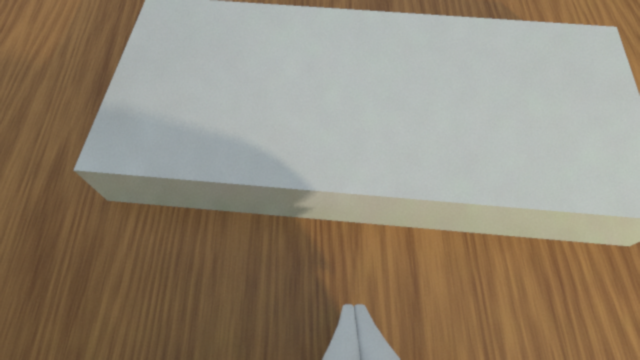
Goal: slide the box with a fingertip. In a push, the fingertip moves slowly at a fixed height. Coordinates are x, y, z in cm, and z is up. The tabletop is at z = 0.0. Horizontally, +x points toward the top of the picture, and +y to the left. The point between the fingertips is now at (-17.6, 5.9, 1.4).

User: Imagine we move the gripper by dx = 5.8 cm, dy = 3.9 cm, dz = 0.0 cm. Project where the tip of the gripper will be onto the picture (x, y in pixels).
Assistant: (239, 146)

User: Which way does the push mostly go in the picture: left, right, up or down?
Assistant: up

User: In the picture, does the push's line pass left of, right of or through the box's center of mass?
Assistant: Left of it

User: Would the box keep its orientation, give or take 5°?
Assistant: No

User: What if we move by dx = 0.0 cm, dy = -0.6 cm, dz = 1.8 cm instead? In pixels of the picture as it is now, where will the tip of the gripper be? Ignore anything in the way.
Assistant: (382, 299)
